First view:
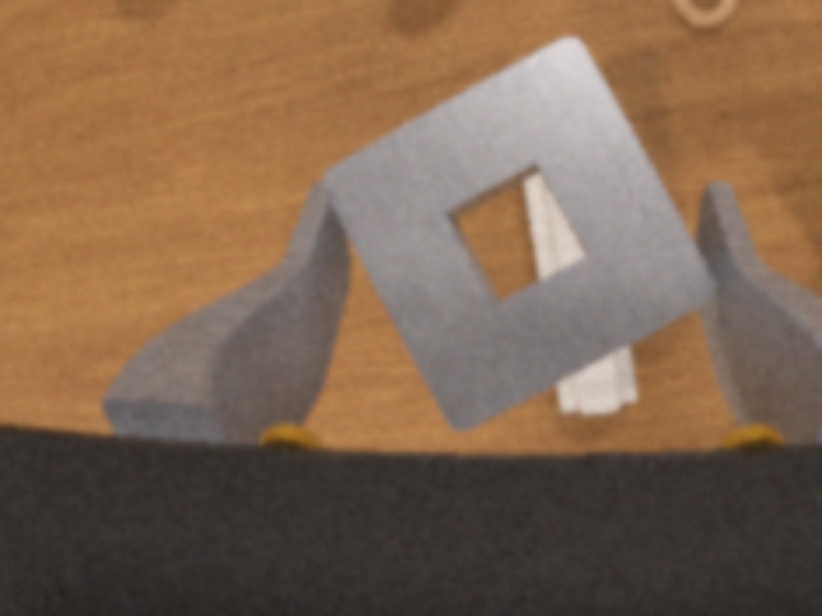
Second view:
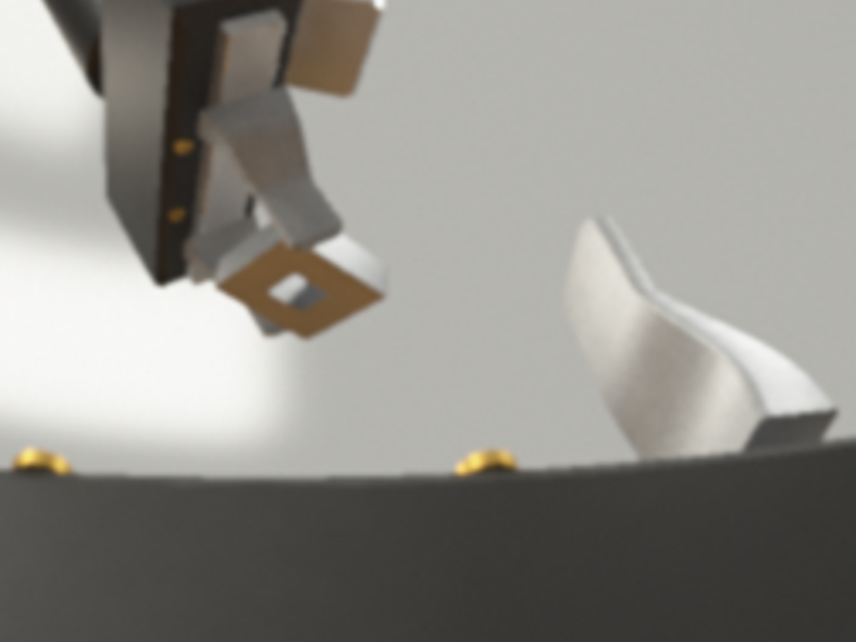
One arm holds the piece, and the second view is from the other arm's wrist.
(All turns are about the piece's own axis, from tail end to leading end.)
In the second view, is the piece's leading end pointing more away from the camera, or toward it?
Toward

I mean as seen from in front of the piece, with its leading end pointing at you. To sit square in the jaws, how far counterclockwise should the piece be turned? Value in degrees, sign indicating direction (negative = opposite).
28
